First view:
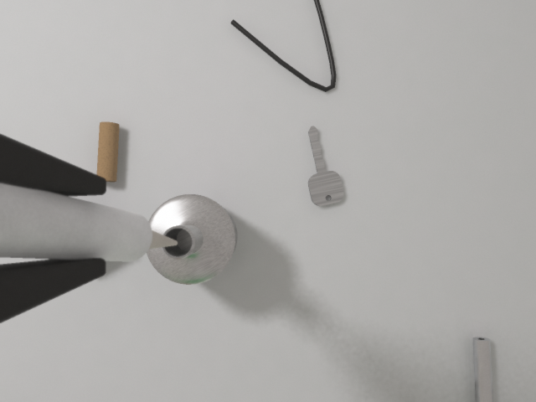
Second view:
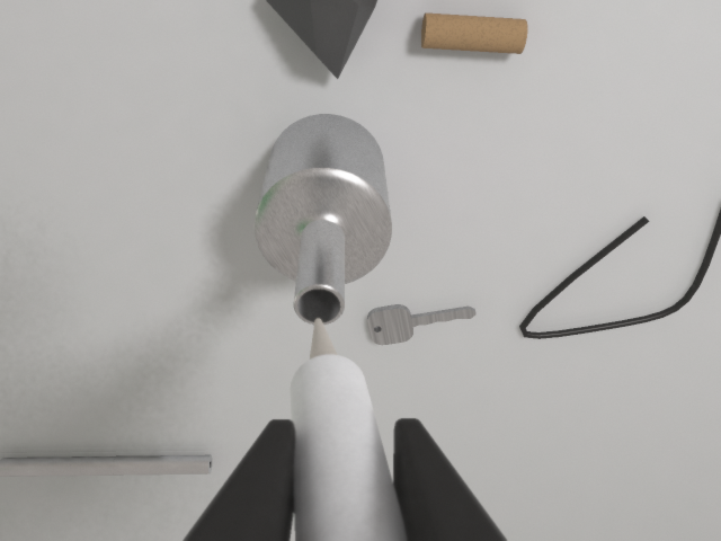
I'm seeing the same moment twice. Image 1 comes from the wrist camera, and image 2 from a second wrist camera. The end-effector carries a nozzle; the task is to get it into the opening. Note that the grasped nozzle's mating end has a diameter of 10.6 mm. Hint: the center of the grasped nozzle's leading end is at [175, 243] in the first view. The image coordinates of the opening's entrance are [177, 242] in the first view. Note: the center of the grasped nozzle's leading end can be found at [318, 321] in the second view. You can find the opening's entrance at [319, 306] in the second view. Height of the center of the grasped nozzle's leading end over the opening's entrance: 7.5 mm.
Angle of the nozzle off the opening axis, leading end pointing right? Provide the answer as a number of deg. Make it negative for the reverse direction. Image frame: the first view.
15
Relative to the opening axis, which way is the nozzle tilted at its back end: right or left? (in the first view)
left
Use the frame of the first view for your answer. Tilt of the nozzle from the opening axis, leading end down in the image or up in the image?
down
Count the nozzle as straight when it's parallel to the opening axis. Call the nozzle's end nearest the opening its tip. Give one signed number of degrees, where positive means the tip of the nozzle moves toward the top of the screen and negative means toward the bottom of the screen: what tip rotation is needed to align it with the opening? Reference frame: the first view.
5
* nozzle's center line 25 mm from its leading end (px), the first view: [149, 239]
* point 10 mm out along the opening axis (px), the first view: [174, 243]
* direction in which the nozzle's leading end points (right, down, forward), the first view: [0.22, 0.15, 0.96]
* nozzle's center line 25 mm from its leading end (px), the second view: [323, 359]
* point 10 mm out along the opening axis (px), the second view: [317, 326]
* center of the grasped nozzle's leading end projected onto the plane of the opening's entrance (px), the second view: [319, 306]
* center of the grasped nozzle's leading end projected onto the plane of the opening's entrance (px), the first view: [177, 242]
